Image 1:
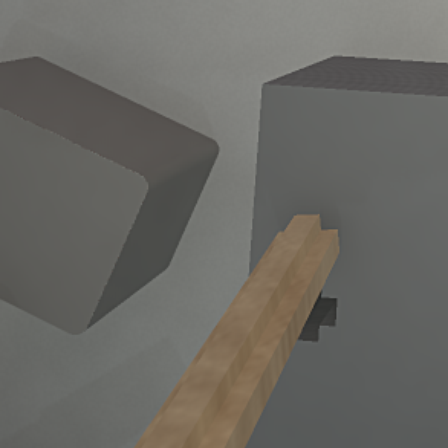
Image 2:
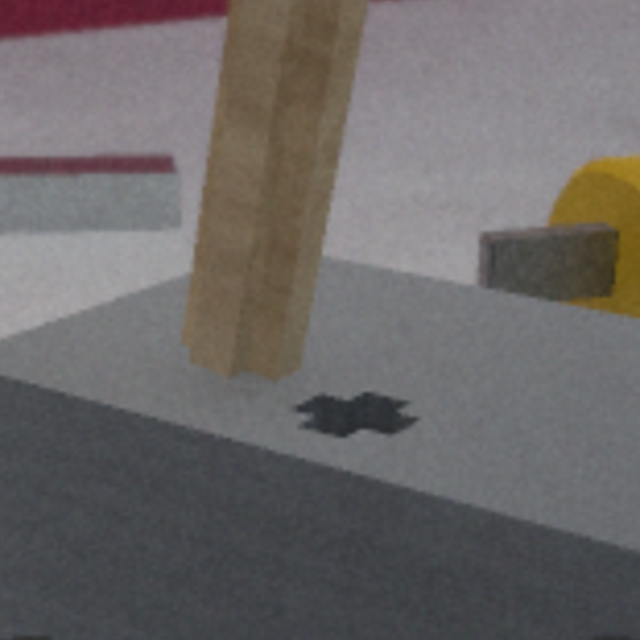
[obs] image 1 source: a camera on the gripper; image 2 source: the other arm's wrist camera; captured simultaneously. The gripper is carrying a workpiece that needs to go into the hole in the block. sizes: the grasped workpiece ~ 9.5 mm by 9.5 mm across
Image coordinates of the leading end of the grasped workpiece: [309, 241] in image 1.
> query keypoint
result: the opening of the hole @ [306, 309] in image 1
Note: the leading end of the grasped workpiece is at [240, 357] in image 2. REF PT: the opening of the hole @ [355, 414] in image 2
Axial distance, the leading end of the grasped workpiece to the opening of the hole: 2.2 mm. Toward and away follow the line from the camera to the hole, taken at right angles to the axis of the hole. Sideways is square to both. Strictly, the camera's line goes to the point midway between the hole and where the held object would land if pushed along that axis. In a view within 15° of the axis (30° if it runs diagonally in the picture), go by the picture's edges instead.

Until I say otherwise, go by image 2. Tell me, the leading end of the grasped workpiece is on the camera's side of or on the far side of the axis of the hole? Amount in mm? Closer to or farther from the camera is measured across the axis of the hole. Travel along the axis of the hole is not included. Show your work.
Image 2: leading end at [240, 357], hole at [355, 414]
Image 1: leading end at [309, 241], hole at [306, 309]
Let g be the gap along the axis, d the offset away from image 2's camera, and s the offset to the right in image 2
s ≈ -9.5 mm
In image 2 it looks 4.6 mm out along the axis: 0.94 g + 0.35 d + 0.01 s = 4.6
In image 1 it looks -7.3 mm out along the axis: 0.57 g - 0.77 d + 0.28 s = -7.3
Solving: g = 2.2 mm, d = 7.6 mm
Final answer: 7.6 mm to the far side

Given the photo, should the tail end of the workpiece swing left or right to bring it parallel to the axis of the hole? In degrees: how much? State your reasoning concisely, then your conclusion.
Leading end at [240, 357]
20 mm back along its center line: [280, 114]
If it were straight, that would be at [235, 108]
The difference has a component of 44.6 px right
At about 12.84 px/mm, that's 44.6 / 12.84 = 3.5 mm
Its tail end leans asin(3.5 / 20) = 10° that way, so its leading end points left
Final answer: 10° left

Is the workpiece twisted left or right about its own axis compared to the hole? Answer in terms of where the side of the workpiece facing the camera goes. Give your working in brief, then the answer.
Across its leading end, its midline runs from [194, 338] to [287, 376]
Matched to the hole, that would run from [196, 337] to [284, 377]
So it's rolled about 5° right
Final answer: right

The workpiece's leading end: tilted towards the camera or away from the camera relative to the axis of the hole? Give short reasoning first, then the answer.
If it were straight, the workpiece would be seen about 72° from end-on
It's seen about 69° from end-on
Its tail end leans 72 - 69 = 3° towards the camera, so its leading end points away from the camera
Final answer: away

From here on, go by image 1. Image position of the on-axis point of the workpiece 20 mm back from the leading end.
[256, 333]

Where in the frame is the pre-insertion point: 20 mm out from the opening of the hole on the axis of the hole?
[245, 391]

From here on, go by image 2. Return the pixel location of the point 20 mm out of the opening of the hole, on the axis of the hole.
[360, 159]

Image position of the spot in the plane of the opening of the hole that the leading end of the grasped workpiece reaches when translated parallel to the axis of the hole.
[240, 382]

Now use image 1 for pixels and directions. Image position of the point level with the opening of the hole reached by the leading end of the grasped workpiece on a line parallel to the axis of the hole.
[314, 236]

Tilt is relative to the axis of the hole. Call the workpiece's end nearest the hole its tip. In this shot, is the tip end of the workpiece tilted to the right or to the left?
It's tilted to the left.
